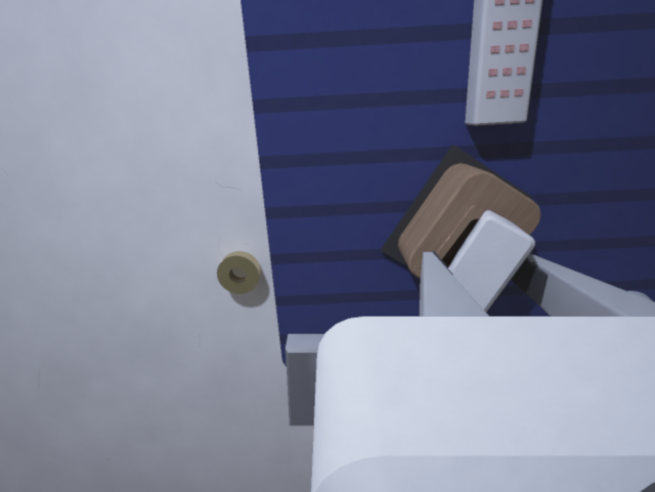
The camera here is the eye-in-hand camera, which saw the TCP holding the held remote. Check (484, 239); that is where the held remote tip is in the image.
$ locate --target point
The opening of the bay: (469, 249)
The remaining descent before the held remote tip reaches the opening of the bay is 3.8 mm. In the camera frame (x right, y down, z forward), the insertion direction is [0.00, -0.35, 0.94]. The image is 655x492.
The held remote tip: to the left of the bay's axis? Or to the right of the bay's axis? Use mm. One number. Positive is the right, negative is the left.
6.5

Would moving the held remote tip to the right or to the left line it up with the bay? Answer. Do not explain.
Left

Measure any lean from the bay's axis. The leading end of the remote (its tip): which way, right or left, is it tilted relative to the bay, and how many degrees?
Right, 24.0°

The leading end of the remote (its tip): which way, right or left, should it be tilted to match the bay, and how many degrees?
Left, 24.0°

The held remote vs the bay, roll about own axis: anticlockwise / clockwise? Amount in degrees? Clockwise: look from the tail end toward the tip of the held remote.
Anticlockwise, 4.2°

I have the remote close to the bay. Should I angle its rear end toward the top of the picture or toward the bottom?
Bottom

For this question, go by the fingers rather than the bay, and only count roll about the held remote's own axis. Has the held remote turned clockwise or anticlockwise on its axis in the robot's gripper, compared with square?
Clockwise

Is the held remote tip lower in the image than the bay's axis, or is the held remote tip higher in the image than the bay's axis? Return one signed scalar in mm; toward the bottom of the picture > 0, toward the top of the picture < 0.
-7.9

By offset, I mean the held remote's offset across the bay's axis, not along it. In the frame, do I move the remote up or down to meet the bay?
down

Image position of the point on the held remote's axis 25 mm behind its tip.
(484, 244)

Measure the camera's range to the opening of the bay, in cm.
24.0 cm

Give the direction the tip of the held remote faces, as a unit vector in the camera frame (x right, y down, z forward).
[0.41, -0.11, 0.91]

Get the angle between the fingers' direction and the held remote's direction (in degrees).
27.4°

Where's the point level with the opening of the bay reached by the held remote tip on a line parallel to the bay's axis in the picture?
(481, 237)

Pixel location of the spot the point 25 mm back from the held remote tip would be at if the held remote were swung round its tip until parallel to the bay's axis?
(503, 255)
